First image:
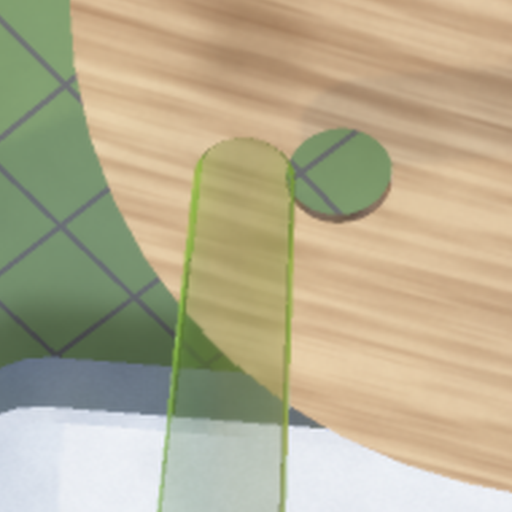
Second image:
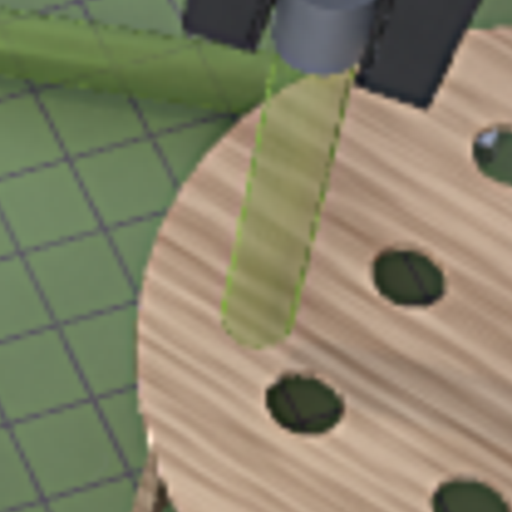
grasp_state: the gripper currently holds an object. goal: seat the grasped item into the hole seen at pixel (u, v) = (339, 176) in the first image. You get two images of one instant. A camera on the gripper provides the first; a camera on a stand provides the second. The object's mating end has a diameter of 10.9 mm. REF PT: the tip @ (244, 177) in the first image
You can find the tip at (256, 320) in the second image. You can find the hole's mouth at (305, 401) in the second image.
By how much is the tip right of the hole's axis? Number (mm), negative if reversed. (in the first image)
-10.3
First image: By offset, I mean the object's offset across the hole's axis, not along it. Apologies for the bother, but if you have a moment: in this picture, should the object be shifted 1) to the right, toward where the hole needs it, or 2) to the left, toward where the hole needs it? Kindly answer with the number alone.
1
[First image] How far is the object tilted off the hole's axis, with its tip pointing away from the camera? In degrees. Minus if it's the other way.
-3
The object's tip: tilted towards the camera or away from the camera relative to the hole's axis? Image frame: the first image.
towards
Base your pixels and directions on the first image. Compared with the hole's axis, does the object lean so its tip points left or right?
right
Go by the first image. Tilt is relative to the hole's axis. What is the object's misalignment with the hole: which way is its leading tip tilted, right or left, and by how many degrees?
Right, 3 degrees
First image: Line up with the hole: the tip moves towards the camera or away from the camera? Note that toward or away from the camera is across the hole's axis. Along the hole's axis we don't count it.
away
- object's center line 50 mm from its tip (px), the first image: (223, 481)
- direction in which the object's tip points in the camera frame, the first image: [0.06, -0.58, 0.81]
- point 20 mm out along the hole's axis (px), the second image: (331, 326)
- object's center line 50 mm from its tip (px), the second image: (300, 125)
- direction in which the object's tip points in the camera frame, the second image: [0.02, 0.44, 0.90]
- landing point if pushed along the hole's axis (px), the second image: (245, 354)
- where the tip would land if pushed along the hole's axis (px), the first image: (244, 137)
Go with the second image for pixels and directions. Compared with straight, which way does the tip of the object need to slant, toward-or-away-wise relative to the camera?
Toward the camera
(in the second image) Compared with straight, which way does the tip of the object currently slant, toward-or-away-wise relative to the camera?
Away from the camera
